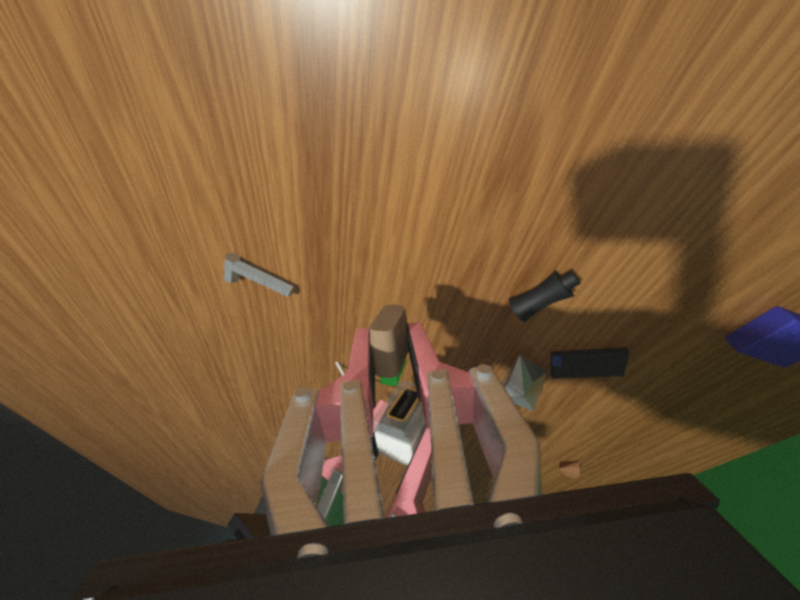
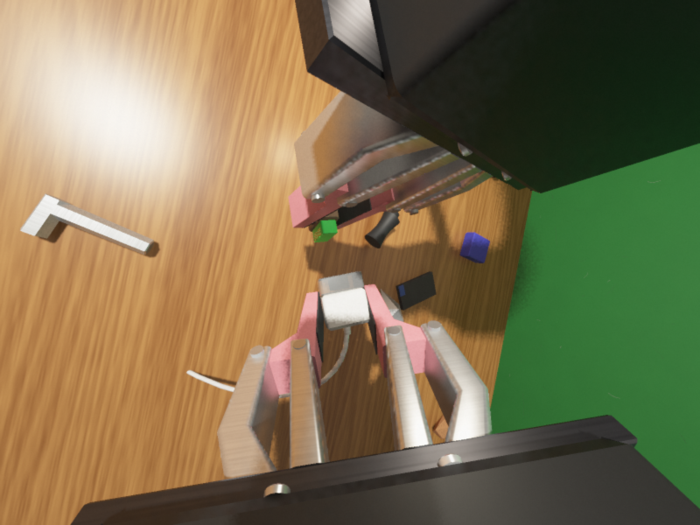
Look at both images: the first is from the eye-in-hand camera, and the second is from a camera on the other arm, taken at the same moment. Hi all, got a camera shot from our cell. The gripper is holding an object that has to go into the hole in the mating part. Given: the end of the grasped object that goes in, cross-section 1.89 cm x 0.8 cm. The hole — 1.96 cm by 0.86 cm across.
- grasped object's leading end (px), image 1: (394, 371)
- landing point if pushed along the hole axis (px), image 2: (332, 277)
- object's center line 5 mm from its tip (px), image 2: (323, 228)
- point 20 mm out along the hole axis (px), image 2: (329, 239)
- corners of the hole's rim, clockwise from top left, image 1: (406, 388), (420, 392), (403, 420), (387, 414)
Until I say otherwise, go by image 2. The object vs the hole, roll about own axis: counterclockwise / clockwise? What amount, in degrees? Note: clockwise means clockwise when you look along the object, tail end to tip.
counterclockwise, 13°
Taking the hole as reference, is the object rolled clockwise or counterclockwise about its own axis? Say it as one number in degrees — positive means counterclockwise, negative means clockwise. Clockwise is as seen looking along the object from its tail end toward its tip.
13
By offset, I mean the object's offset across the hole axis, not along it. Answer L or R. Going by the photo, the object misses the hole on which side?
L
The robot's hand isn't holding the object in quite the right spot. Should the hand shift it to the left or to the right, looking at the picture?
It should shift it to the right.
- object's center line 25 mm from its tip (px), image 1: (389, 326)
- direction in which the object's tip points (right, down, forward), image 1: [0.08, 0.91, 0.41]
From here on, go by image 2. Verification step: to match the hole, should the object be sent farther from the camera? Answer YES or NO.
YES
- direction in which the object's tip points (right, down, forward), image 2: [0.18, 0.98, -0.09]
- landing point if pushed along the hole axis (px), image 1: (398, 405)
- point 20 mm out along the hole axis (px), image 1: (400, 371)
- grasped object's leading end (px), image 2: (325, 238)
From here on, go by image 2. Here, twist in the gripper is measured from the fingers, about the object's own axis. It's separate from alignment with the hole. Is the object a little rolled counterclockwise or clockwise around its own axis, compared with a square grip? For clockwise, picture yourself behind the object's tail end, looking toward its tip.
clockwise
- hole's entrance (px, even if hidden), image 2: (336, 276)
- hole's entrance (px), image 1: (404, 403)
